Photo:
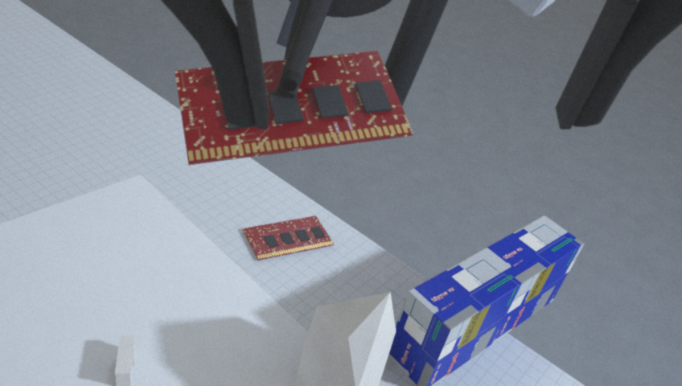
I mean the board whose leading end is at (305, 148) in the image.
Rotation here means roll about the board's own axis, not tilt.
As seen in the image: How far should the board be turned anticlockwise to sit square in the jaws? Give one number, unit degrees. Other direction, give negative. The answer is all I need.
-14
